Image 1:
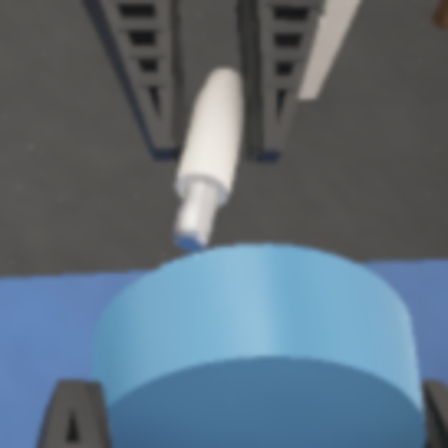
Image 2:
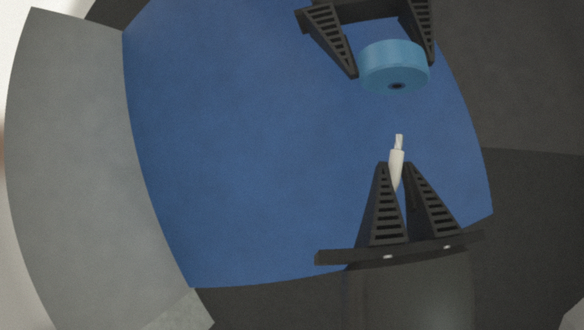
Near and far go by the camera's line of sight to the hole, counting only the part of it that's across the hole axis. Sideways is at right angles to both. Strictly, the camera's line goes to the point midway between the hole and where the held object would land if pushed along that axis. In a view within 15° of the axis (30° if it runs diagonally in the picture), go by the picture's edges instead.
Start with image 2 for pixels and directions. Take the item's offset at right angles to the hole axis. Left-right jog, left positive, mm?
-1.5 mm

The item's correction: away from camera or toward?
Toward the camera.

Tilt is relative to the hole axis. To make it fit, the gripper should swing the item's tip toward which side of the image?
Left

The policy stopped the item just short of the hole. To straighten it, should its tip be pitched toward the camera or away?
Its tip should be pitched toward the camera.

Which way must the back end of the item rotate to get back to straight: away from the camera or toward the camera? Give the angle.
Away from the camera, 9°

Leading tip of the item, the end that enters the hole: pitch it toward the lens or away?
Toward the lens
